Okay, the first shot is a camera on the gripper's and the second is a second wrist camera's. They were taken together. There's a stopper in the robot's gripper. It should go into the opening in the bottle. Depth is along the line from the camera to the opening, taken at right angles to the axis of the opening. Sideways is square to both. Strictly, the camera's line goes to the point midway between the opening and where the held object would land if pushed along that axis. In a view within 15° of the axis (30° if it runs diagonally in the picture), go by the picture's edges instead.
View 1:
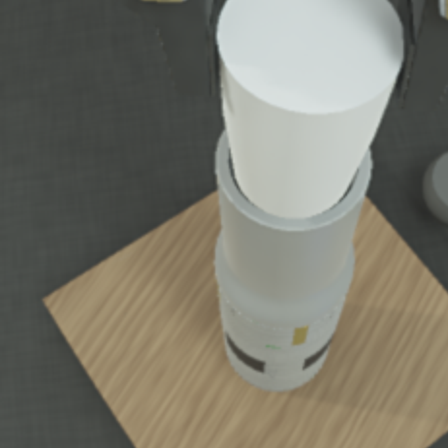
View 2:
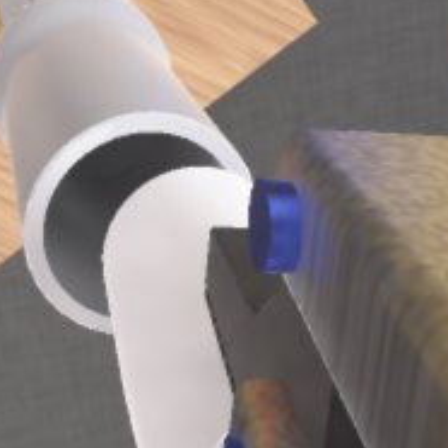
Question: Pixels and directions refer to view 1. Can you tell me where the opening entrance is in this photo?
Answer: (293, 158)
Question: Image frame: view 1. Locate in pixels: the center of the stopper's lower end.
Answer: (293, 164)
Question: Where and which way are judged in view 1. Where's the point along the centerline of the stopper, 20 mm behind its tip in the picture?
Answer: (300, 111)
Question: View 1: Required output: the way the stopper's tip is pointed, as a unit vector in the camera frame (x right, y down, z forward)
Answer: [-0.04, 0.46, 0.89]
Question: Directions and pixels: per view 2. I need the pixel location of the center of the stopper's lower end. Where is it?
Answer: (191, 253)
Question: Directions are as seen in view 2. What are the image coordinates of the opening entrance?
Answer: (143, 227)
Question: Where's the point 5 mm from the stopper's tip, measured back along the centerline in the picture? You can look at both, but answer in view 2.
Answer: (203, 274)
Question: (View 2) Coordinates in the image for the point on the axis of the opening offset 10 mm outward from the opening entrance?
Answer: (161, 268)
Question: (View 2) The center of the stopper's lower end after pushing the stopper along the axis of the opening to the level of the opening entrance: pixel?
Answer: (178, 228)
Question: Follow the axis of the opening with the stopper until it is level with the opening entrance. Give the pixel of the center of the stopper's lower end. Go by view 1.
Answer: (291, 179)
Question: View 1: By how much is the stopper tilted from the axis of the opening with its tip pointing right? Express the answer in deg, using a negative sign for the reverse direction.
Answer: -1
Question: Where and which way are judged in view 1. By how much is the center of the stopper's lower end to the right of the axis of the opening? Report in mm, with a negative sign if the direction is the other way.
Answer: -0.1
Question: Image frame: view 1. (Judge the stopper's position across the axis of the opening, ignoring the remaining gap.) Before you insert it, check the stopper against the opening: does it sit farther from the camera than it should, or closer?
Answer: Closer
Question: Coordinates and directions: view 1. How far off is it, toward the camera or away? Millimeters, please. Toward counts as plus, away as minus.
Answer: +5.0 mm
